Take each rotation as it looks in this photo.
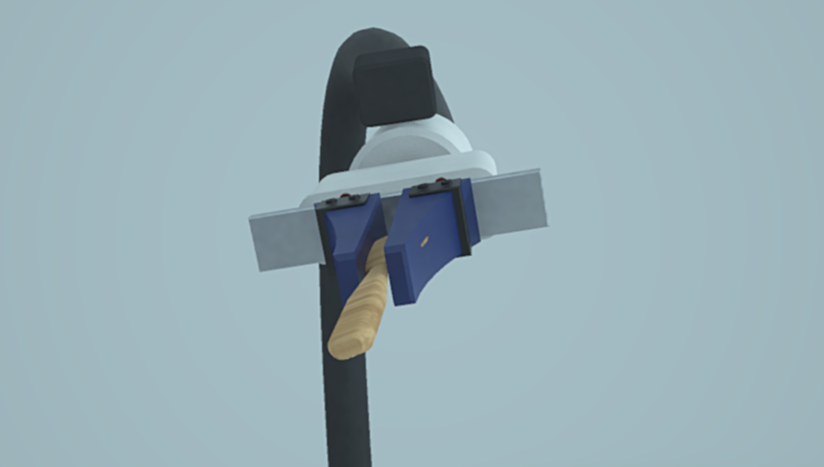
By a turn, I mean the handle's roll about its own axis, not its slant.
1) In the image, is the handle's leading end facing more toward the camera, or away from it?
toward
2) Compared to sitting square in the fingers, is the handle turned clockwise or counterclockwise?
counterclockwise
